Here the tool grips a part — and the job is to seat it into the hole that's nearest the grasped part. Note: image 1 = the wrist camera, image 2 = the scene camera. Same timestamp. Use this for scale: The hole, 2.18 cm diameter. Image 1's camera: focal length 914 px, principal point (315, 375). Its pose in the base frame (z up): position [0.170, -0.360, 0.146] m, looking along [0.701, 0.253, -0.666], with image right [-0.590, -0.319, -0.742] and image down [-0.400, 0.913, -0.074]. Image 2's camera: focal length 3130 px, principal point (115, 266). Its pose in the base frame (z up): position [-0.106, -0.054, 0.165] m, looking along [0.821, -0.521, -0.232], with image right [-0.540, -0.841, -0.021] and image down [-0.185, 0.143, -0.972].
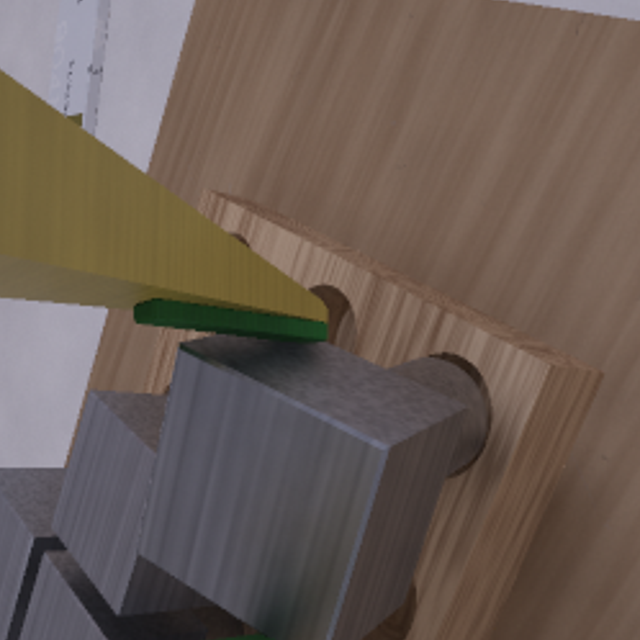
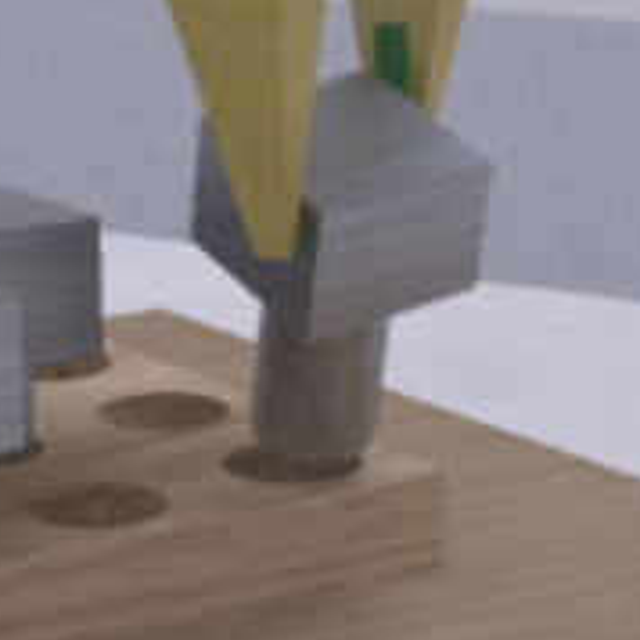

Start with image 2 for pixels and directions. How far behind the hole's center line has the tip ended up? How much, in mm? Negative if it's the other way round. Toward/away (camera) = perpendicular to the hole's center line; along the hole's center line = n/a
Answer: -1.4
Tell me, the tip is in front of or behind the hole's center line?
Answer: in front
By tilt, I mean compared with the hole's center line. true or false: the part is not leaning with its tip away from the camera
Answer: false
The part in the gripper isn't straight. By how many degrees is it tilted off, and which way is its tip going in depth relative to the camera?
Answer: 20°, tip away from the camera
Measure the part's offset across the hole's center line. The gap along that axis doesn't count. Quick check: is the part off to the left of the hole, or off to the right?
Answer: It's off to the right.
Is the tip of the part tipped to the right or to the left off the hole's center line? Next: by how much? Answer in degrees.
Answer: left, 6°
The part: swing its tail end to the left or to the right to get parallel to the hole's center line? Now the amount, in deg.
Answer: left, 6°
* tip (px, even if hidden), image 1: (436, 413)
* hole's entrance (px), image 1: (440, 415)
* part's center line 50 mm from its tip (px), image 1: (259, 500)
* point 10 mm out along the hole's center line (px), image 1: (400, 413)
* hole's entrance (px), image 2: (292, 462)
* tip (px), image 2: (311, 434)
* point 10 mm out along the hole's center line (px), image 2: (291, 399)
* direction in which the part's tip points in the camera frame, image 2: [-0.06, 0.83, 0.56]
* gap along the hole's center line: 4.9 mm
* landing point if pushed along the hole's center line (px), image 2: (311, 465)
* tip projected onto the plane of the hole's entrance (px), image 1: (455, 414)
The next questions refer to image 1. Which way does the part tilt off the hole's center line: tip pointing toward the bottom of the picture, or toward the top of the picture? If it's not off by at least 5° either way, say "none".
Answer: up
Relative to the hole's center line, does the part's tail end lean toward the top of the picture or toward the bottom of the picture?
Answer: down
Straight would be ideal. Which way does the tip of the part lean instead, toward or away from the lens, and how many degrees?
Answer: Away from the lens, 16°
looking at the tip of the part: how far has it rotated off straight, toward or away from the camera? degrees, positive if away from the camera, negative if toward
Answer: +16°
